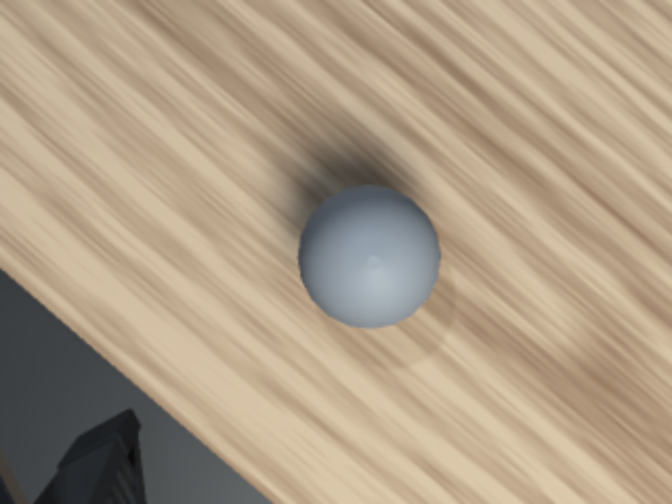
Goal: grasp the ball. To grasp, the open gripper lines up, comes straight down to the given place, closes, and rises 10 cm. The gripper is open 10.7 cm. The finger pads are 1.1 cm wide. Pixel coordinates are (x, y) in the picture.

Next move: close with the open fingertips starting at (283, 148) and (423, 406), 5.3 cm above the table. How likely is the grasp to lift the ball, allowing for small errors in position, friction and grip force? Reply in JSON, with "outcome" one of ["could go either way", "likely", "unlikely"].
{"outcome": "unlikely"}
